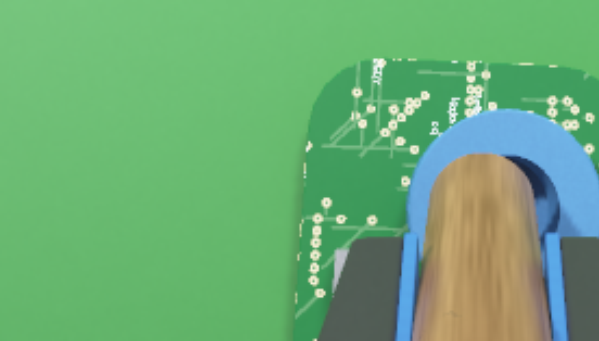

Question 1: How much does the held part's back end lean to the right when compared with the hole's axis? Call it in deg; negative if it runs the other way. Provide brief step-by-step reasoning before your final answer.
Tip at (481, 205)
30 mm back along its center line: (481, 289)
If it were straight, that would be at (501, 209)
The difference has a component of 18.6 px to the left
At about 8.3 px/mm, that's 18.6 / 8.3 = 2.2 mm
Its back end leans asin(2.2 / 30) = 4° that way, so its tip points to the right
Answer: -4
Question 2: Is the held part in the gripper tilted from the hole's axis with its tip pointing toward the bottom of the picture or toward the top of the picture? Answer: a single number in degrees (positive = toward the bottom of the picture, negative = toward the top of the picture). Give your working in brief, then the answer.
Tip at (481, 205)
30 mm back along its center line: (481, 289)
If it were straight, that would be at (501, 209)
The difference has a component of 80.7 px toward the bottom of the picture
At about 8.78 px/mm, that's 80.7 / 8.78 = 9.2 mm
Its back end leans asin(9.2 / 30) = 18° that way, so its tip points toward the top of the picture
Answer: -18
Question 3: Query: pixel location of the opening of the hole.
(507, 209)
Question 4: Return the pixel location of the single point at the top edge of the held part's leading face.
(481, 152)
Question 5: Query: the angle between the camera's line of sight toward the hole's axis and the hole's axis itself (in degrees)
6°
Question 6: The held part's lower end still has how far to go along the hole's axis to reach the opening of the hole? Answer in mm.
Can't tell exactly when looking along the axis: about 0 to 16 mm. A side view would settle it.
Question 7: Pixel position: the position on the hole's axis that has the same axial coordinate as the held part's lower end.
(513, 211)
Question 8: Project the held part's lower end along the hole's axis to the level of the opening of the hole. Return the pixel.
(477, 204)
